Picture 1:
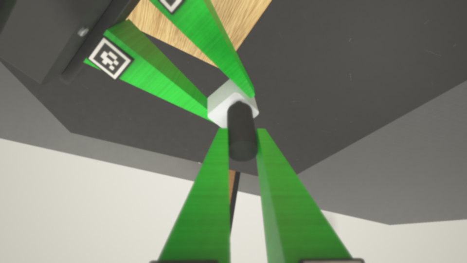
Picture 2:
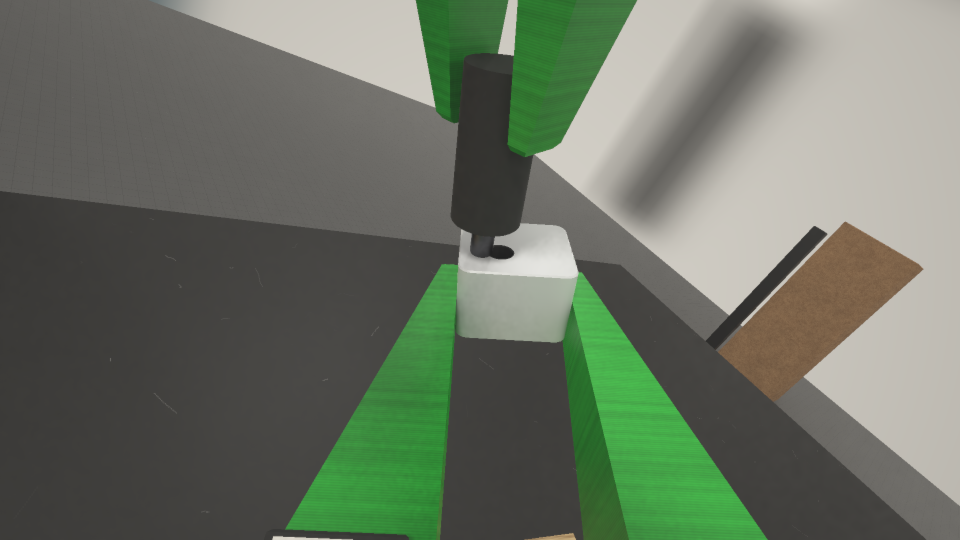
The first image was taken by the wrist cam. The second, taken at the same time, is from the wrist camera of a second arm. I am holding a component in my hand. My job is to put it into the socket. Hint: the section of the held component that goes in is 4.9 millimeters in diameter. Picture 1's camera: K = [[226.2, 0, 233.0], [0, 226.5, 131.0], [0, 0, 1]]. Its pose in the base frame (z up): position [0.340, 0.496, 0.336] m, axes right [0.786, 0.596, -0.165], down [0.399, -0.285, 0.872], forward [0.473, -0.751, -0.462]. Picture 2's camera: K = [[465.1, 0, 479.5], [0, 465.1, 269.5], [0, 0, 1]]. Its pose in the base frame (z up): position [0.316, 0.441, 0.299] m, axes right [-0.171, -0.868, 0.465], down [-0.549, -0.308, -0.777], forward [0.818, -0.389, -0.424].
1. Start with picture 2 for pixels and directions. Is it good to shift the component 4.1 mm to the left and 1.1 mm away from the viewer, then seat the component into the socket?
No. That move goes the wrong way. Tilt the component's tail end 3° to the left and 3° away from the viewer, pivoting on its tip. Shift the component 4.1 mm to the right and 1.1 mm away from the viewer. Then guide it straight in.
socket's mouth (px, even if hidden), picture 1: (234, 108)
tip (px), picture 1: (238, 103)
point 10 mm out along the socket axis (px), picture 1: (236, 119)
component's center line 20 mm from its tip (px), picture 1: (240, 126)
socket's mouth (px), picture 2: (500, 252)
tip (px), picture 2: (481, 251)
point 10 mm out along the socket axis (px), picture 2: (504, 209)
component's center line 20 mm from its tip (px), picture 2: (493, 163)
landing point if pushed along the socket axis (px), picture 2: (480, 252)
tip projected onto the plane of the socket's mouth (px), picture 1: (238, 103)

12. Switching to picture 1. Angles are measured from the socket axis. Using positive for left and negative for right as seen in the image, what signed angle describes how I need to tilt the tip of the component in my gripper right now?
4°

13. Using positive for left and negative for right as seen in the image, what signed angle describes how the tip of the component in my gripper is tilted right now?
-4°
